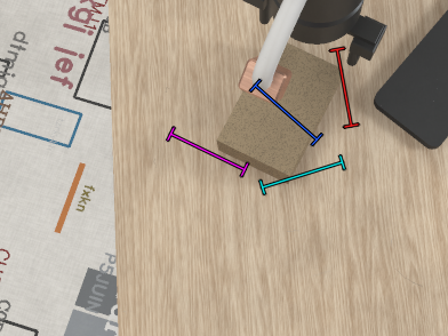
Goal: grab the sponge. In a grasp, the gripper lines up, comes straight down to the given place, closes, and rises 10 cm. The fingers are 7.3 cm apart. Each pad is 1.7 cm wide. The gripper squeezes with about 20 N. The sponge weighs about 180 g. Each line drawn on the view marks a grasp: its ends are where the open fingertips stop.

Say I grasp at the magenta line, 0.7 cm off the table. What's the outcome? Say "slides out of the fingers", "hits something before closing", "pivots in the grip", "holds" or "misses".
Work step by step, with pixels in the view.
Open fingertips: [170, 133] and [244, 169]
Way in: a finger hits the sponge at [252, 157].
Answer: hits something before closing
